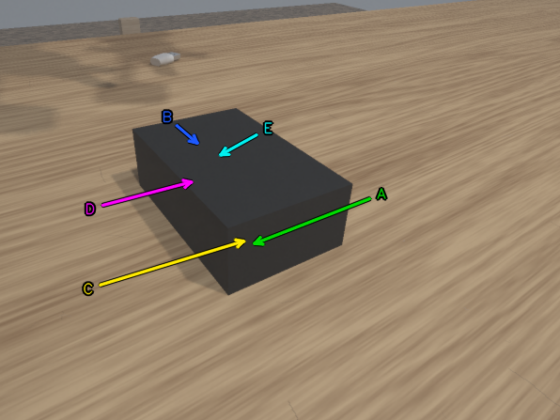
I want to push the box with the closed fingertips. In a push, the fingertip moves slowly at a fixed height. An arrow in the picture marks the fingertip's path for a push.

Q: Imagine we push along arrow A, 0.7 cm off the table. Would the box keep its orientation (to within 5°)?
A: No
